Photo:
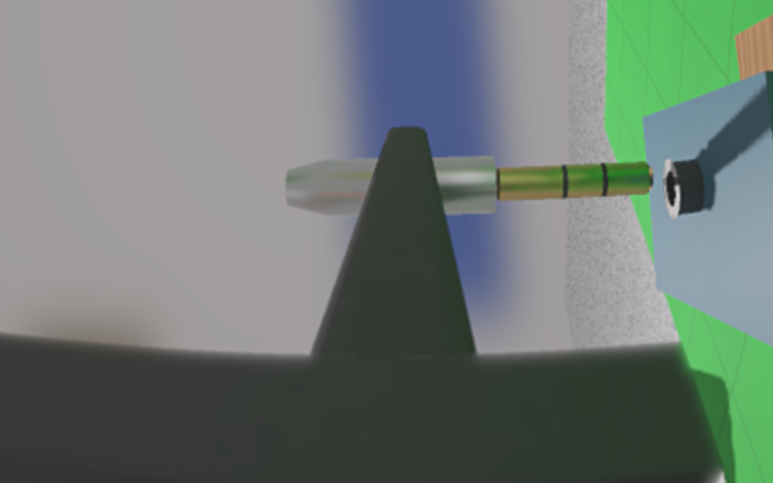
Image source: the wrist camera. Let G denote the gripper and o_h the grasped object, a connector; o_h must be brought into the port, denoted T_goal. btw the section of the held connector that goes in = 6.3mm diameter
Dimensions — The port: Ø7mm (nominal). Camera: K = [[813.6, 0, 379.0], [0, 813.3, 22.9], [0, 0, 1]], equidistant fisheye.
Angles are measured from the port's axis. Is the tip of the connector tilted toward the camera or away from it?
away
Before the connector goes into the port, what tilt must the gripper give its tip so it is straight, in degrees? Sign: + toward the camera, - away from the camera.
+1.9°
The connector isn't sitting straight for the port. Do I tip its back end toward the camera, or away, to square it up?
Away
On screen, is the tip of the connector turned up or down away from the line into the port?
down
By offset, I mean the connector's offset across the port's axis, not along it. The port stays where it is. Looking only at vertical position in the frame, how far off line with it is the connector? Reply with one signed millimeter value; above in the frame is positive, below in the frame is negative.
+2.6 mm
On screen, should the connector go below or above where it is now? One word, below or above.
below
